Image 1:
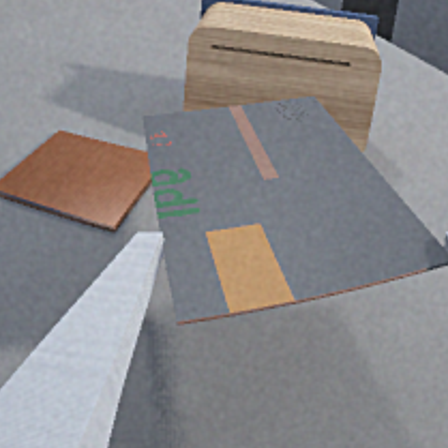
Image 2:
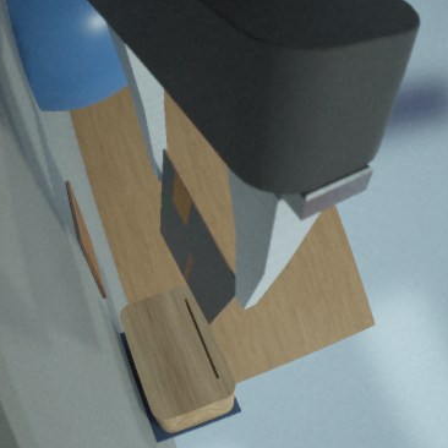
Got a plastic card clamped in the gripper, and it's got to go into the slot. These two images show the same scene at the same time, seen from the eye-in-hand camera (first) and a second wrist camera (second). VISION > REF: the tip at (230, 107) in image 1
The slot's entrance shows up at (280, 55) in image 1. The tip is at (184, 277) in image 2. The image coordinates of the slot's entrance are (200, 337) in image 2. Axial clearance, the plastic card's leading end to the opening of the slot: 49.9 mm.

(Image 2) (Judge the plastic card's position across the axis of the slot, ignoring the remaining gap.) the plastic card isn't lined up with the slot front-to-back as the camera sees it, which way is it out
back, away from the camera

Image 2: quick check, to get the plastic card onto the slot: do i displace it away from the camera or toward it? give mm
toward the camera, 12.6 mm

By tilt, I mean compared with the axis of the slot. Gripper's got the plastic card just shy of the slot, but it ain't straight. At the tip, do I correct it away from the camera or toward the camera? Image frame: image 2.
Toward

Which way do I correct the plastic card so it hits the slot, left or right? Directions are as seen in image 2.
right

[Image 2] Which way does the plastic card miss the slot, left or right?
left

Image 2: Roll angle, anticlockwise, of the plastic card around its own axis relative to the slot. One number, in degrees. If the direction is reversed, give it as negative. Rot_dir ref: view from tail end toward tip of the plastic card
+8

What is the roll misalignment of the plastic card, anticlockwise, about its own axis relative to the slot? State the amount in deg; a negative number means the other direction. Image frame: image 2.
+8

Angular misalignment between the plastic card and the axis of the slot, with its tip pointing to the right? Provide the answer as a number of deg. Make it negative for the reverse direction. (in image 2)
-6

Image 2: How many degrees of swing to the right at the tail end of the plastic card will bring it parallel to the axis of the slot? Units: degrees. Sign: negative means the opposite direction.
-6
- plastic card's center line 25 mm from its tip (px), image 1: (248, 144)
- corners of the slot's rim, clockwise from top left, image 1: (212, 44), (349, 62), (348, 66), (212, 48)
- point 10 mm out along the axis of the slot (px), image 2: (200, 330)
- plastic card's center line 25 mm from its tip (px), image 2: (187, 264)
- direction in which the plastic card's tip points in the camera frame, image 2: [-0.13, 0.27, 0.95]
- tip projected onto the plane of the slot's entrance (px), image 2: (190, 318)
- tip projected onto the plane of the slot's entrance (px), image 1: (245, 55)

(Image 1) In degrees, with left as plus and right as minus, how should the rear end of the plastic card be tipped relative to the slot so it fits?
+18°

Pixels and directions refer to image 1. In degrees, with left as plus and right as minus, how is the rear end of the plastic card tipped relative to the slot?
-18°

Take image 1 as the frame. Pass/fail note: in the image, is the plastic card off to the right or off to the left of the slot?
Off to the left
